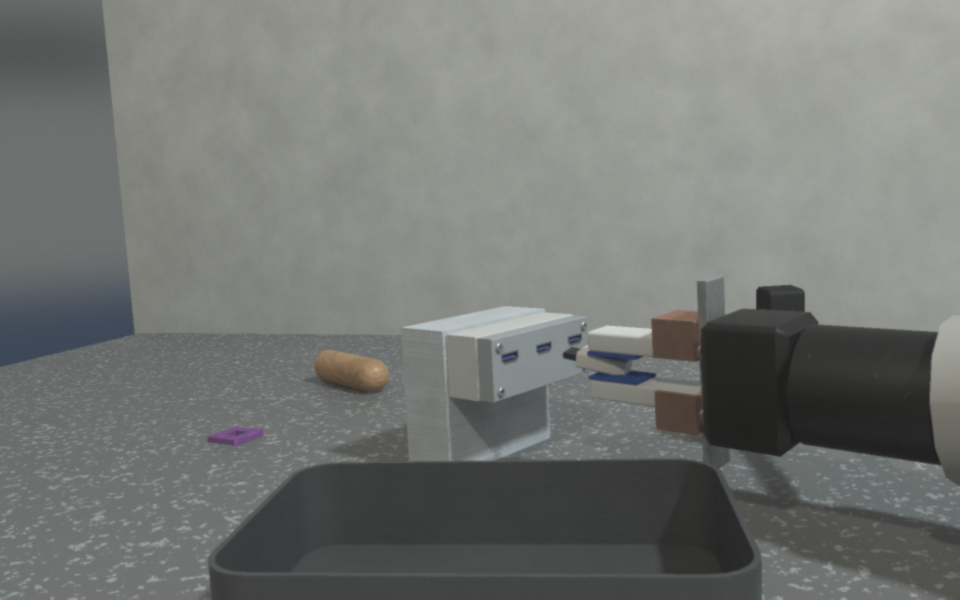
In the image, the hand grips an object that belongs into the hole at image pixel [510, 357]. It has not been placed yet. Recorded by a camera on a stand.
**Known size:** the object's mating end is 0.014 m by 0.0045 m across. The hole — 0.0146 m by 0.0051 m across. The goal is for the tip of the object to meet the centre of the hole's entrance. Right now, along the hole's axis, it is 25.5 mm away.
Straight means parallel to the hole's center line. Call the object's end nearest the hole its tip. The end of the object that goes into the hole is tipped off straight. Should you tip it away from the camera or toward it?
away
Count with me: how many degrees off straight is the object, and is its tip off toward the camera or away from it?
16 degrees, toward the camera.
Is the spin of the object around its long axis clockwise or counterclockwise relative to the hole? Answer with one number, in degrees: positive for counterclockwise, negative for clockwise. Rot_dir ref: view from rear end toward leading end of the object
+2
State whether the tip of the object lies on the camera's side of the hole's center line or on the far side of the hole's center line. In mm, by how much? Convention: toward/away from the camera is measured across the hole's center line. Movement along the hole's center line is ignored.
21.6 mm to the far side
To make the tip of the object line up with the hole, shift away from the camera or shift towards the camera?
towards
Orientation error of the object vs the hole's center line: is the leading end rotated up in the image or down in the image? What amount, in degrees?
6° up
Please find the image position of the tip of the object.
[566, 352]
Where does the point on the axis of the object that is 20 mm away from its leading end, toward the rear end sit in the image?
[598, 359]
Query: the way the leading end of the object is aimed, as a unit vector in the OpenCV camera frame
[-0.89, -0.18, 0.42]
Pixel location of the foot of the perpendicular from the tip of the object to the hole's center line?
[544, 361]
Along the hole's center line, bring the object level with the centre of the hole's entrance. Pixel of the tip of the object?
[532, 349]
